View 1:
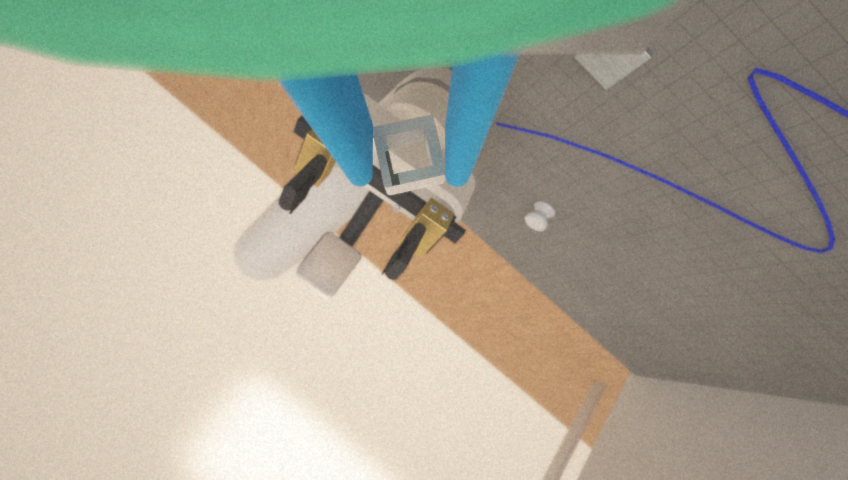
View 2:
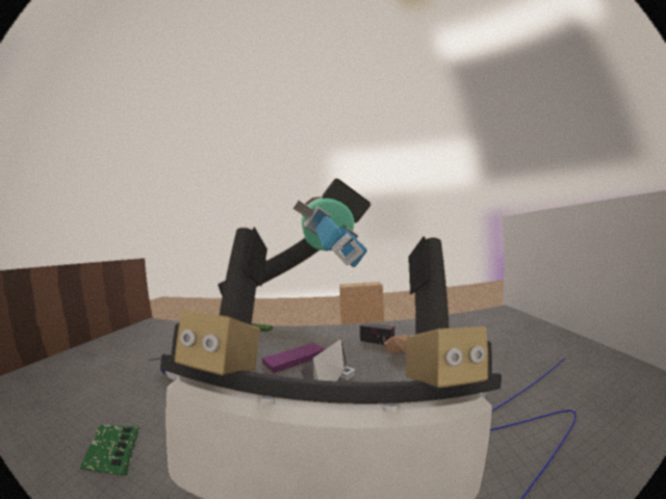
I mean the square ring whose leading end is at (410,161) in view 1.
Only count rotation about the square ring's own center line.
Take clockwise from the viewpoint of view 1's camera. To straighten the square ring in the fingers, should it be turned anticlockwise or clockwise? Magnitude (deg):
13° clockwise
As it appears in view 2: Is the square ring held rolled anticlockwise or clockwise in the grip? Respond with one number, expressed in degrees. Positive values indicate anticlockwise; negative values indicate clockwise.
-13
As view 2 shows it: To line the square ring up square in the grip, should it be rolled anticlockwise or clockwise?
anticlockwise
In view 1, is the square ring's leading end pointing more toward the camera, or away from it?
away
